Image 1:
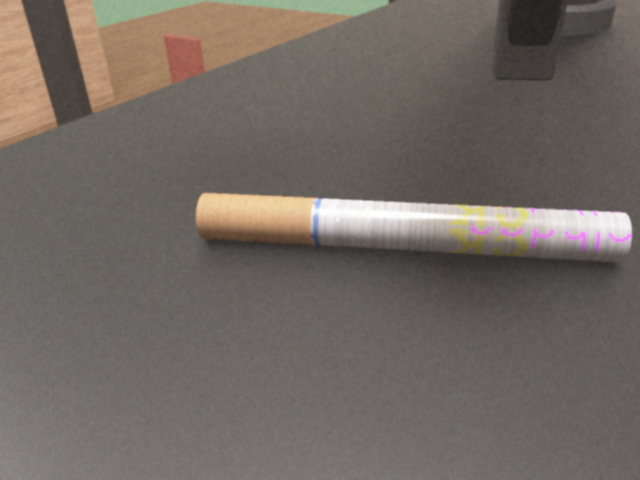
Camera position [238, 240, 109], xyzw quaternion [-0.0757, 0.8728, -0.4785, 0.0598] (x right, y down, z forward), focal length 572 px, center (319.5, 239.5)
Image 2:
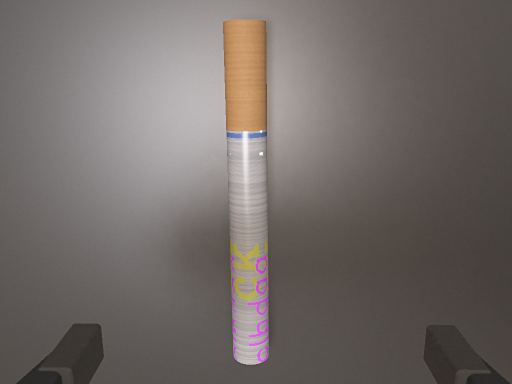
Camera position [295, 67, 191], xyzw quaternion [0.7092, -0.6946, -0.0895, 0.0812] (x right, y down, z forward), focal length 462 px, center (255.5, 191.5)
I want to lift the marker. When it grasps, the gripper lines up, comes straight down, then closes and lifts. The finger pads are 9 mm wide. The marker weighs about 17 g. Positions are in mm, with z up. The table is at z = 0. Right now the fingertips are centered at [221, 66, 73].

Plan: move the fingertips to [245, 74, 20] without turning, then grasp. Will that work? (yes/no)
no
